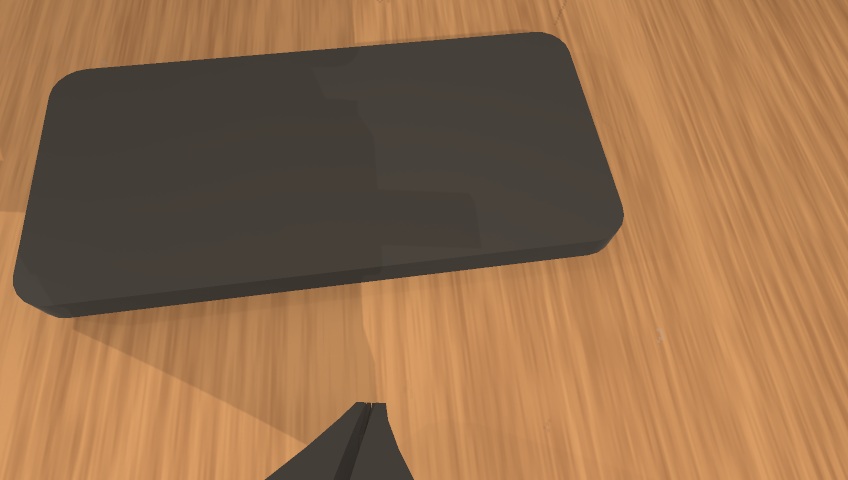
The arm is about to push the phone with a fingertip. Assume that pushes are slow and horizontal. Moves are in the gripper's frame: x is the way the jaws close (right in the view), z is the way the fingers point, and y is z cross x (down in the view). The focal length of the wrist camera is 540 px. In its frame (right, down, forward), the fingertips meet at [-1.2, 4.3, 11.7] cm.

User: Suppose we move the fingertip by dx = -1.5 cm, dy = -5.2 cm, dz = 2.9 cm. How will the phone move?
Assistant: It slides along with almost no turn.
